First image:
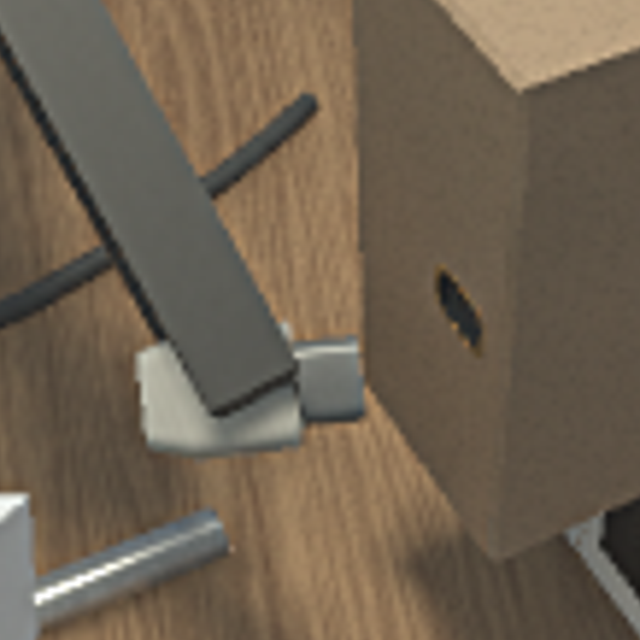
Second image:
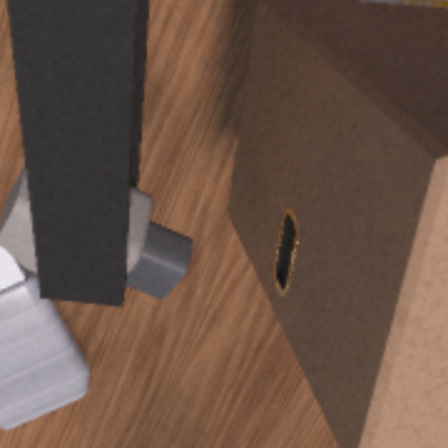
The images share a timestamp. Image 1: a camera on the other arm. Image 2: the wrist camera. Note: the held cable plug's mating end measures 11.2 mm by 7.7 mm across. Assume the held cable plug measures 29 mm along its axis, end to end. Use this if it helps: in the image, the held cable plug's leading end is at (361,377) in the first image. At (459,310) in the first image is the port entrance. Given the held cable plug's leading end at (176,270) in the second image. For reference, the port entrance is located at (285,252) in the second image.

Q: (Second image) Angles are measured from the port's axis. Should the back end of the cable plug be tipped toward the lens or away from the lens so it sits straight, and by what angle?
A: Away from the lens, 8°
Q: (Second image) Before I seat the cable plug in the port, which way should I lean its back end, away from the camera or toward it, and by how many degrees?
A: Away from the camera, by 8 degrees.
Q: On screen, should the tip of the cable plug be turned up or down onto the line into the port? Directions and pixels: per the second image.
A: up
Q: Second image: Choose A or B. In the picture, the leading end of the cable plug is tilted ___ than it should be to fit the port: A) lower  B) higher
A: A
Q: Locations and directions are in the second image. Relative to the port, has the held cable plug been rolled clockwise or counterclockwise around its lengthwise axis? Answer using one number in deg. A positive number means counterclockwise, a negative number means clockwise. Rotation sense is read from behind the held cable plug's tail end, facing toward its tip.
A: -35
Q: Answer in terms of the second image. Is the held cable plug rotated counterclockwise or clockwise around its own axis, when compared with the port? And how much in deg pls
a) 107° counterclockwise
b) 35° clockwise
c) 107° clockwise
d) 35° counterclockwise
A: b
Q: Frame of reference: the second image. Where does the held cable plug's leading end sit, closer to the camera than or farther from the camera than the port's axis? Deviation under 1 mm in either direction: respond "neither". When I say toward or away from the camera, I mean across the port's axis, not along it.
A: farther
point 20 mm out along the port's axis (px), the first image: (329,362)
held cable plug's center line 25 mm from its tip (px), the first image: (172,399)
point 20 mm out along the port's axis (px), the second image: (163,246)
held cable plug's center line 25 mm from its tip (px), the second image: (33,209)
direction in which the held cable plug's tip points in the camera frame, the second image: [0.89, 0.31, 0.32]
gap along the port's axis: 1.74 cm
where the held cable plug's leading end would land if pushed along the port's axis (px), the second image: (280,274)
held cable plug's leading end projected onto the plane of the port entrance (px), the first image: (474,331)
